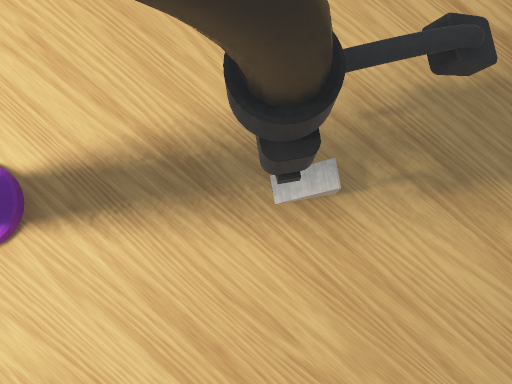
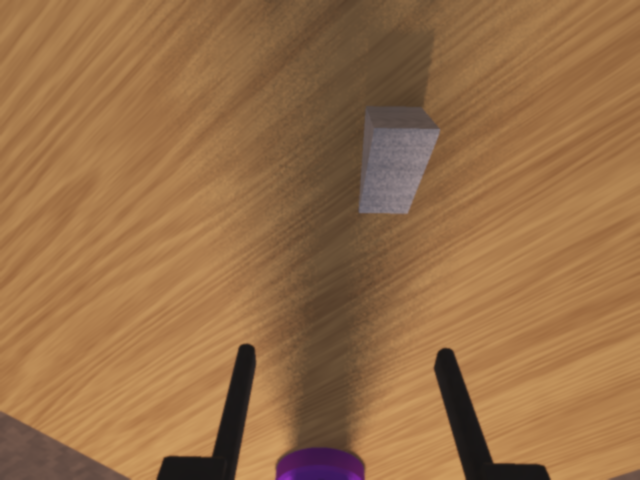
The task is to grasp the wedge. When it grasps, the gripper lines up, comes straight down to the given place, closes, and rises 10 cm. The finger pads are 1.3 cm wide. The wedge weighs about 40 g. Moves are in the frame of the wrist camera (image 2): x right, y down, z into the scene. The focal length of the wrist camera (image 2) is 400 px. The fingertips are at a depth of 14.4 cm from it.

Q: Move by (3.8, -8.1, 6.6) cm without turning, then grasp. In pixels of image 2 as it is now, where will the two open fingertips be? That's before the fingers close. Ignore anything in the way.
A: (348, 164) and (470, 166)

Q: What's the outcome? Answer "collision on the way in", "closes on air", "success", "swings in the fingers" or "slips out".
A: success

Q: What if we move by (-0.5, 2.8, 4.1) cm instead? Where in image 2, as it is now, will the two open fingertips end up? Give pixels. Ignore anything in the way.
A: (259, 388) and (398, 391)

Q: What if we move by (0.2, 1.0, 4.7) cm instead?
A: (276, 347) and (410, 350)
